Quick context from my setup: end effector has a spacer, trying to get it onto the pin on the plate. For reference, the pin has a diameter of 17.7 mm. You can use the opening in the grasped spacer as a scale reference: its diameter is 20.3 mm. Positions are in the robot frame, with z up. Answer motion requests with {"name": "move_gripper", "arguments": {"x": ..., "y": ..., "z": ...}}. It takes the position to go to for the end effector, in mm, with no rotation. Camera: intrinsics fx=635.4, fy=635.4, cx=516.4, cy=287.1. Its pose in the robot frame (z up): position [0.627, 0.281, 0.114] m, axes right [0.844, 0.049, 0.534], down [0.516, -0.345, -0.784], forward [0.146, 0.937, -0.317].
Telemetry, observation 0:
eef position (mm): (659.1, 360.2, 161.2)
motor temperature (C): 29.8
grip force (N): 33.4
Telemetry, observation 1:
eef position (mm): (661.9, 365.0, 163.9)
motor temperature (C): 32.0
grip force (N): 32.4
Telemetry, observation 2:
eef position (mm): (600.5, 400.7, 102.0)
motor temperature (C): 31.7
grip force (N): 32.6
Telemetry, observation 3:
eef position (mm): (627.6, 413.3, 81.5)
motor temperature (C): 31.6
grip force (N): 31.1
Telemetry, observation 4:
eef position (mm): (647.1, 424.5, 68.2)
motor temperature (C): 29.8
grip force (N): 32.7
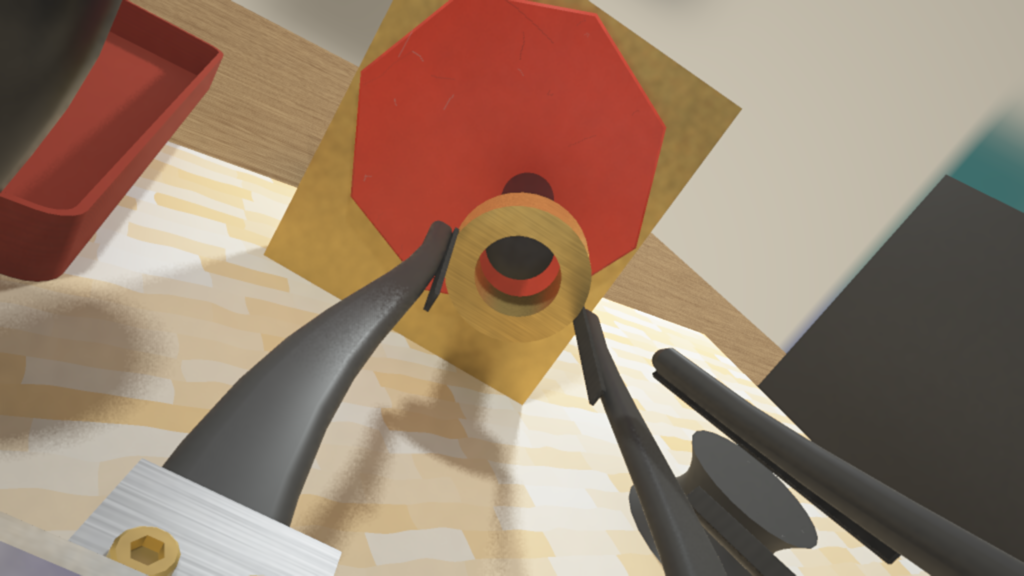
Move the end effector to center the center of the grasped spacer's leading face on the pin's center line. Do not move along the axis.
{"name": "move_gripper", "arguments": {"x": 645.7, "y": 424.5, "z": 70.2}}
